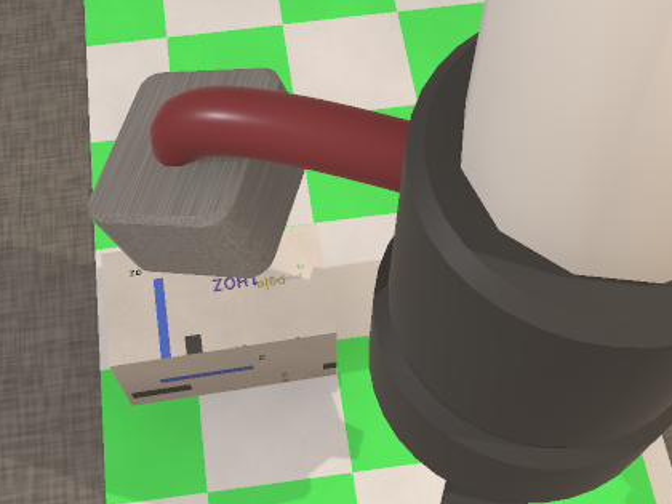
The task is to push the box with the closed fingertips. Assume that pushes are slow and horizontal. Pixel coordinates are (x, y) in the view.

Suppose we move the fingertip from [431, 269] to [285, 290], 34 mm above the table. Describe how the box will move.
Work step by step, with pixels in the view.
In the view, it goes mostly left.
The center of mass is at [222, 316]. Projected to the push's height, it's at [218, 300].
The push's line passes through the center of mass.
Pushing left, through the center of mass, slides it with almost no turn.
Answer: It slides along with almost no turn.
